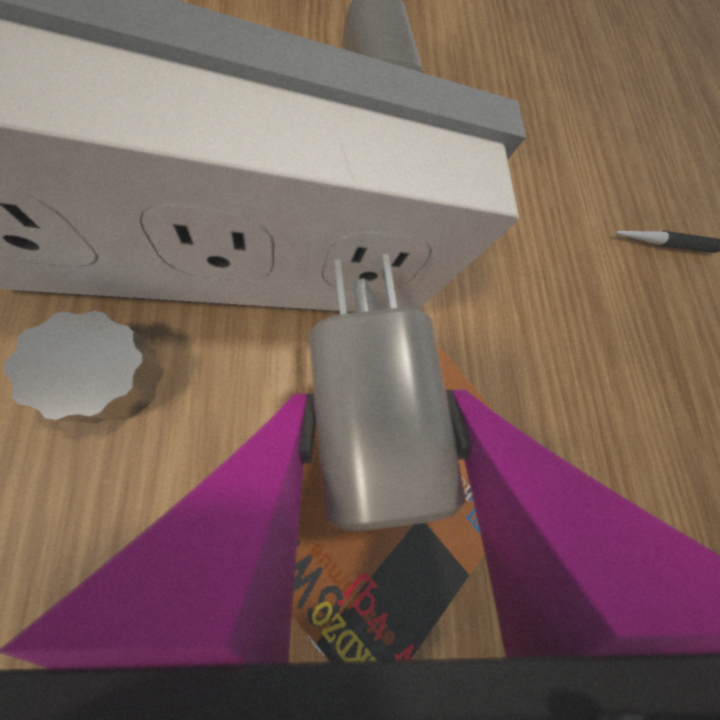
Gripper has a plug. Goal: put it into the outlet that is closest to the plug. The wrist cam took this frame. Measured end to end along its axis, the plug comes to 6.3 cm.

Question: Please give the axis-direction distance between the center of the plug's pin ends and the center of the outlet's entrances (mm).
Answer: 4.3 mm

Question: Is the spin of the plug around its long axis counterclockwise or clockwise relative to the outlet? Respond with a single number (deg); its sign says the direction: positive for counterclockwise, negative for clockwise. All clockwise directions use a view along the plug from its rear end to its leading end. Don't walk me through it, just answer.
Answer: 16

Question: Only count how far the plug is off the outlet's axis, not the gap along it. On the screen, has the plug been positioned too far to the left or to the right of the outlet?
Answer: It has been positioned too far to the left.

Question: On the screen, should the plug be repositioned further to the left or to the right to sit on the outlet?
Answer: It should be repositioned further to the right.

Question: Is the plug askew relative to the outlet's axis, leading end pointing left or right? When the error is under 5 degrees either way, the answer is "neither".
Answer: neither

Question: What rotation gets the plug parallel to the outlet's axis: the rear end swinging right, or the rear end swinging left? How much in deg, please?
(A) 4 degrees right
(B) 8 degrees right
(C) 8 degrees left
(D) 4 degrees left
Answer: D

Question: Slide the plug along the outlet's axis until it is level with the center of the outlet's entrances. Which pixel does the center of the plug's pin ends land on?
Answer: [360, 258]

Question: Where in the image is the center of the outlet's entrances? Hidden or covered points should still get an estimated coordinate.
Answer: [374, 266]

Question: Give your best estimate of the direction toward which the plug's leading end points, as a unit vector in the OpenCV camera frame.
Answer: [-0.12, -0.96, 0.24]

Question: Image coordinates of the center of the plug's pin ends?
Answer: [361, 271]

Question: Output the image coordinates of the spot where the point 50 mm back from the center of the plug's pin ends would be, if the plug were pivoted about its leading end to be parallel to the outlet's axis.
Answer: [371, 453]

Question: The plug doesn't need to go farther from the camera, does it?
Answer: Yes, it does.

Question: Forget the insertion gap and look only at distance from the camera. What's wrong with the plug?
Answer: Too close to the camera.
